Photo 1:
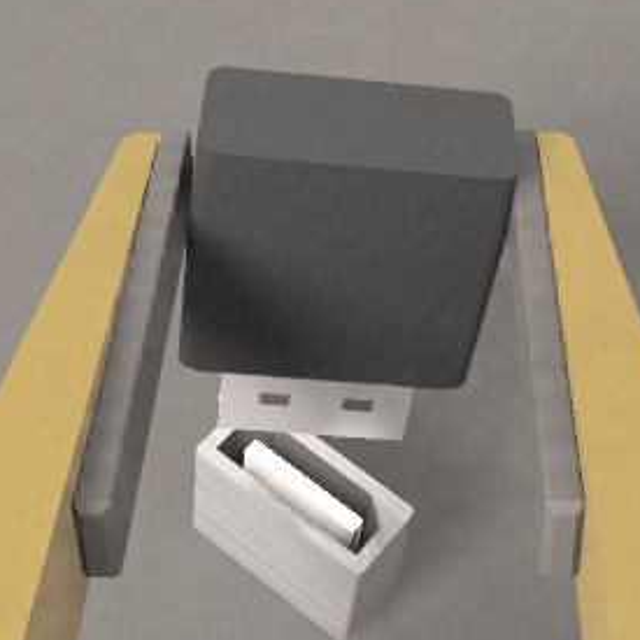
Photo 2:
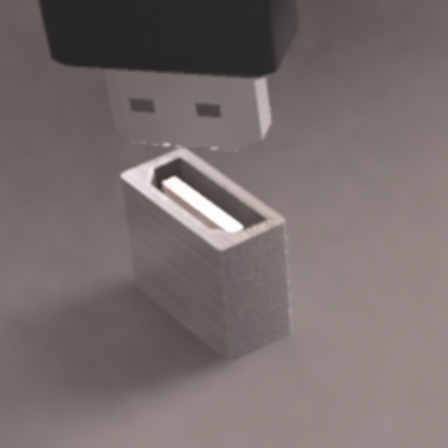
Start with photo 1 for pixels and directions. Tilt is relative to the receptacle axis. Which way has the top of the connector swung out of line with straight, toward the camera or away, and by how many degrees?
Away from the camera, 5°

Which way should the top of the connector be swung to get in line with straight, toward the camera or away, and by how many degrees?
Toward the camera, 5°

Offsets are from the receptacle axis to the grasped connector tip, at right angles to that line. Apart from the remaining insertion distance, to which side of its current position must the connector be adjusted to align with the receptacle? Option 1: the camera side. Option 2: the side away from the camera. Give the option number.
1

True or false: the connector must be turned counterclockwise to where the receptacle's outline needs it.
False

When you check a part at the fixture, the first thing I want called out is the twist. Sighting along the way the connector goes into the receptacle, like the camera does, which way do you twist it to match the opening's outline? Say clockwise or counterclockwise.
clockwise
